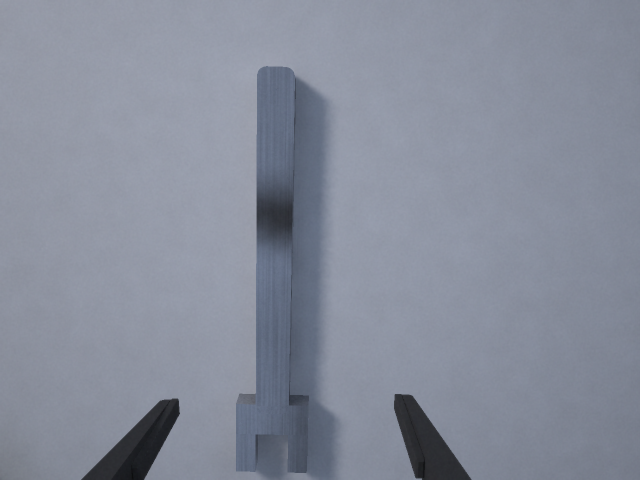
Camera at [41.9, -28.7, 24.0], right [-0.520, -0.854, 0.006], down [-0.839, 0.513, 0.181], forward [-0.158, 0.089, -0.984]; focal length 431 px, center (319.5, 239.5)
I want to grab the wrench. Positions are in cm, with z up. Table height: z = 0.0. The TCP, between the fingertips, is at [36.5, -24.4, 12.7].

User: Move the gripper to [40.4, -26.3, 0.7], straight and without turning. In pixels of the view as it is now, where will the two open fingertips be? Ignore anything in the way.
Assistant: [236, 208] and [349, 206]

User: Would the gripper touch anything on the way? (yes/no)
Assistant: no
